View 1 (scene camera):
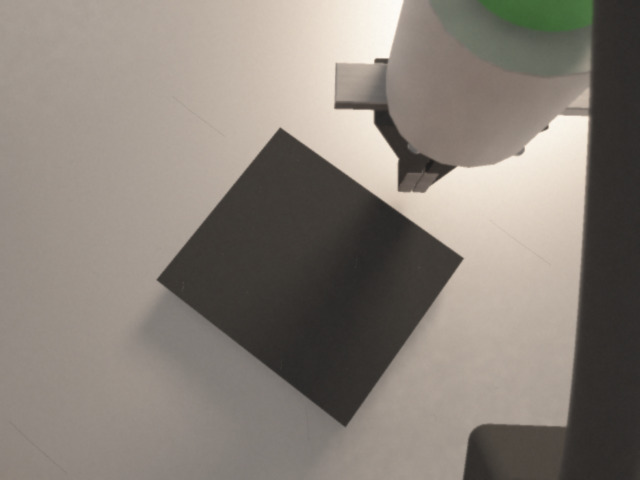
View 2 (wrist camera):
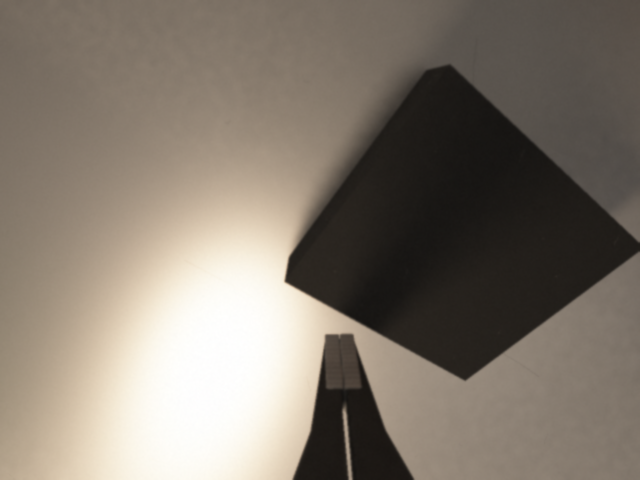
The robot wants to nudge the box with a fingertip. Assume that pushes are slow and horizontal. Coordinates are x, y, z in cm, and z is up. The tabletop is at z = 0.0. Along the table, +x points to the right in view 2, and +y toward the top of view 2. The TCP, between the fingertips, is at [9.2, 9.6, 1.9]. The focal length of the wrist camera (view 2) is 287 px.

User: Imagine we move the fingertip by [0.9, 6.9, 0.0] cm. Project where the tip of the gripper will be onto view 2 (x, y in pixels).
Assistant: [365, 226]

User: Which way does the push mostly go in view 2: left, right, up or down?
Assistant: up

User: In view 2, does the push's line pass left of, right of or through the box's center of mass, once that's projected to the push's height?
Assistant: Left of it

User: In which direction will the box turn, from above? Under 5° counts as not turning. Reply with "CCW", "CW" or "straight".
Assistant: CW

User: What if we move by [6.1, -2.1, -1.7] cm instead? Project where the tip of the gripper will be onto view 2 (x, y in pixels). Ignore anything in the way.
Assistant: [434, 347]

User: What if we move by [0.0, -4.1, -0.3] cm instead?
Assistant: [336, 389]

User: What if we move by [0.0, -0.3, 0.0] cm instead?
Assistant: [338, 348]

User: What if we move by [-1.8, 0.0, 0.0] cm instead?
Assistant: [304, 345]

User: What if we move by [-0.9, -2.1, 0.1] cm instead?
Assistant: [322, 374]

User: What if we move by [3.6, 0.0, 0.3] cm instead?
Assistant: [406, 348]

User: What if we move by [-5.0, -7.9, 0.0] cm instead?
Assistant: [259, 433]
